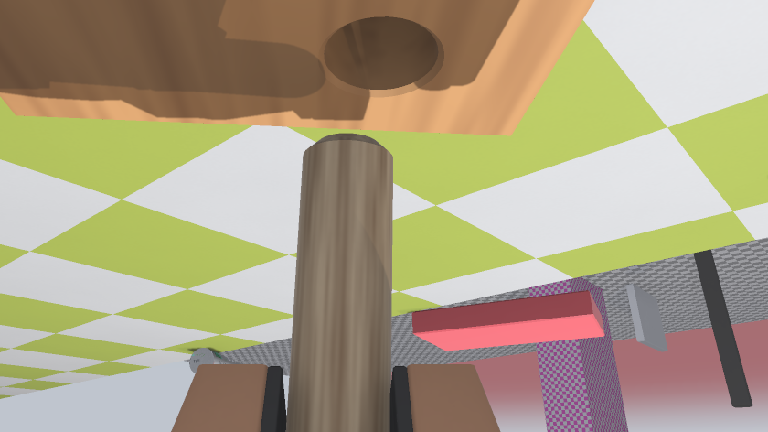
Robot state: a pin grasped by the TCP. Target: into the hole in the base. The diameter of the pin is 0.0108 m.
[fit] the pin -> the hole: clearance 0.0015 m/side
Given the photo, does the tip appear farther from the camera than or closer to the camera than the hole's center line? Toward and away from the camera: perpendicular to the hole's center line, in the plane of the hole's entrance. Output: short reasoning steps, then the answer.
Tip at (348, 146), hole at (381, 60)
Gap along the axis ≈ 9.3 mm
Pushed straight in, it lands at (348, 82)
Its miss has a component of 21.0 px farther from the camera
Scale that way ≈ 5.01 px/mm
Offset = 21.0 / 5.01 = 4.2 mm
So: farther
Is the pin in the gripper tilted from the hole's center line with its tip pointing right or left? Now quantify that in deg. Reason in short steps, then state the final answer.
Tip at (348, 146)
30 mm back along its center line: (339, 410)
If it were straight, that would be at (348, 409)
The difference has a component of 10.3 px left
At about 9.82 px/mm, that's 10.3 / 9.82 = 1.0 mm
Its rear end leans asin(1.0 / 30) = 2° that way, so its tip points right
So: right, 2°
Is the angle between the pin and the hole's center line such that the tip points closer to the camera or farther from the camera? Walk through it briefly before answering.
If it were straight, the pin would be seen about 60° from end-on
It's seen about 66° from end-on
Its rear end leans 66 - 60 = 6° farther from the camera, so its tip points closer to the camera
So: closer
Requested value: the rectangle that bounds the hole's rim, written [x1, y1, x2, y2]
[324, 21, 438, 94]
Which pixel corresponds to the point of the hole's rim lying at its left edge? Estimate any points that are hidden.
(323, 61)
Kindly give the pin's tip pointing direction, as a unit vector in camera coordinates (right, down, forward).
[0.03, -0.95, 0.31]
